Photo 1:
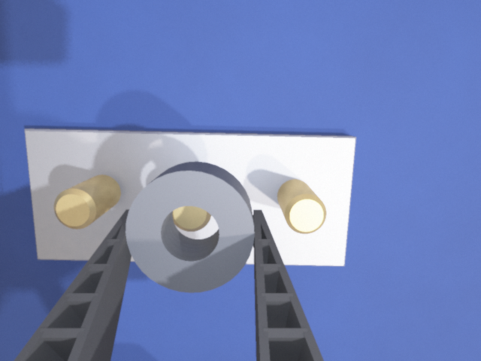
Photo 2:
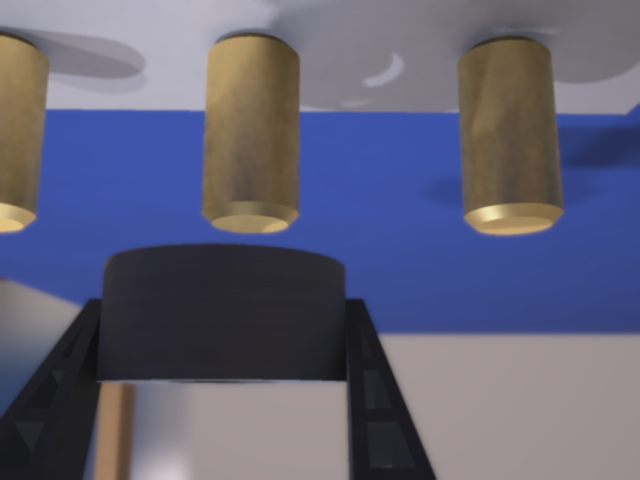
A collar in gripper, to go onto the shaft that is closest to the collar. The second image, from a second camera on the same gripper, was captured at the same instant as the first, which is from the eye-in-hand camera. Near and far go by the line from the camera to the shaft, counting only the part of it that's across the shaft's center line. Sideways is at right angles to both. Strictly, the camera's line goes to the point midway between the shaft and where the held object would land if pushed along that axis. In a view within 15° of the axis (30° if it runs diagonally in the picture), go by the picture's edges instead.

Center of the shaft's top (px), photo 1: [189, 213]
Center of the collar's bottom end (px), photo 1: [197, 215]
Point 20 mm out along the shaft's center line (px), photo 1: [182, 229]
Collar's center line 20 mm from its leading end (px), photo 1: [190, 233]
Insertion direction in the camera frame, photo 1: [0.00, -0.20, 0.98]
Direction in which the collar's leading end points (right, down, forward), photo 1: [0.00, -0.20, 0.98]
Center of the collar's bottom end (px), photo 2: [227, 267]
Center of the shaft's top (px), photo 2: [250, 224]
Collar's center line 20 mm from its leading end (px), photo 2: [224, 376]
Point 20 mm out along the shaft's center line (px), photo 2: [247, 331]
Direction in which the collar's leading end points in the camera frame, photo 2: [0.00, -0.98, 0.22]
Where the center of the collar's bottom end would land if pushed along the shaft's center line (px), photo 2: [228, 226]
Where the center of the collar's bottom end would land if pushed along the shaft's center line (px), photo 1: [199, 210]
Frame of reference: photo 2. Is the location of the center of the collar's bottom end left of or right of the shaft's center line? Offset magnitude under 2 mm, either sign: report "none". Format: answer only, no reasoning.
Left
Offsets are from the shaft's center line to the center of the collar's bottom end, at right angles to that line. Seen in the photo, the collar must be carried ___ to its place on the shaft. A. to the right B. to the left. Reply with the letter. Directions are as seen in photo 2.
A
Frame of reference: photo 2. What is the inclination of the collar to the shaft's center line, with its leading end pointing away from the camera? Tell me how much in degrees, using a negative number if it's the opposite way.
0
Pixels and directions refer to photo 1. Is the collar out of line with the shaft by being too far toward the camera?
Yes
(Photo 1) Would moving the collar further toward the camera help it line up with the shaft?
No
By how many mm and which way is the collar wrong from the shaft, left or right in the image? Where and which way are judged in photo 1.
3.3 mm right
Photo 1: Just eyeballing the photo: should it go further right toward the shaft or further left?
It should go further left.
